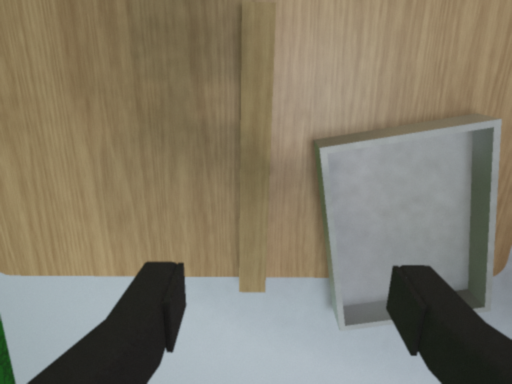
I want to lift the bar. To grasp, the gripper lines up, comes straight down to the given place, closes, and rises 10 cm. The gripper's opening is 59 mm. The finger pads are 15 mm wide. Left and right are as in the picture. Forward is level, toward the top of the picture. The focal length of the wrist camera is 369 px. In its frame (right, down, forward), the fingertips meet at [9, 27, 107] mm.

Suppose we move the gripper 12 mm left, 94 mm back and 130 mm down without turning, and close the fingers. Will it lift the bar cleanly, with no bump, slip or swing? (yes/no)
yes

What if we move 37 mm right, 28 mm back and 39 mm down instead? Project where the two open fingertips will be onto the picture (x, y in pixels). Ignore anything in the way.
[296, 288] and [438, 290]

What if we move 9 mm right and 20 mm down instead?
[223, 250] and [395, 253]

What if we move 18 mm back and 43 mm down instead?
[206, 263] and [348, 265]

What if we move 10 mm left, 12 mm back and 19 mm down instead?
[170, 283] and [338, 285]

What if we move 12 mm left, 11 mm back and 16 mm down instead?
[162, 284] and [334, 287]

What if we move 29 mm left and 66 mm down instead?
[148, 202] and [277, 204]

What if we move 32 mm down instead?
[200, 235] and [359, 238]

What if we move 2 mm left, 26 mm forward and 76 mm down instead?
[207, 142] and [335, 144]
